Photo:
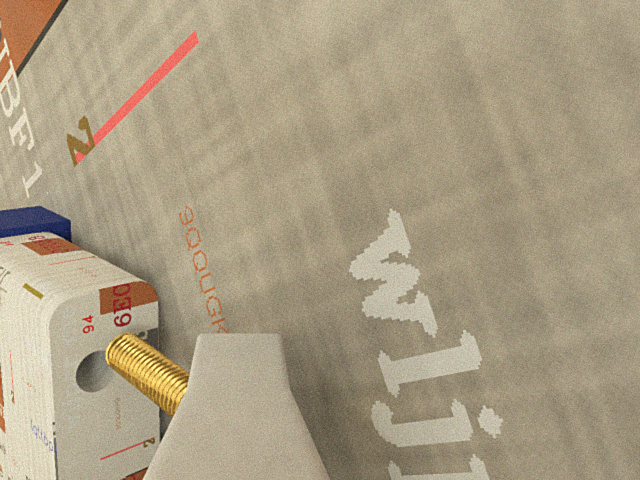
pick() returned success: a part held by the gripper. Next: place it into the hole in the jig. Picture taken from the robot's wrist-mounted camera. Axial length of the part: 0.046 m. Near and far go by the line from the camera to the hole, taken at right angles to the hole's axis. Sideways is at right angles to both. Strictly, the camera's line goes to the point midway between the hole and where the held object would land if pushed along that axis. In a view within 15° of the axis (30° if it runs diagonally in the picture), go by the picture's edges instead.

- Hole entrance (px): [96, 371]
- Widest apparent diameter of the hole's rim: 47 px
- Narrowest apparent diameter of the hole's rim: 36 px
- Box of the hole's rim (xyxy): [75, 350, 117, 392]
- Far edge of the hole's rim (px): [111, 381]
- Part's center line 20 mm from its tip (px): [177, 392]
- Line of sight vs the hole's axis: 36°
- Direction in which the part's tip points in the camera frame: [-0.68, -0.26, 0.68]
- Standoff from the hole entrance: 4.1 mm
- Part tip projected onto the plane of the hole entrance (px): [113, 343]
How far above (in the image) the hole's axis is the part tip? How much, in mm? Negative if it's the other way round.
6.1
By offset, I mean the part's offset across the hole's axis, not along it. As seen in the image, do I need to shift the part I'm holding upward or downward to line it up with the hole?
downward
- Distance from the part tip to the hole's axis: 6.2 mm
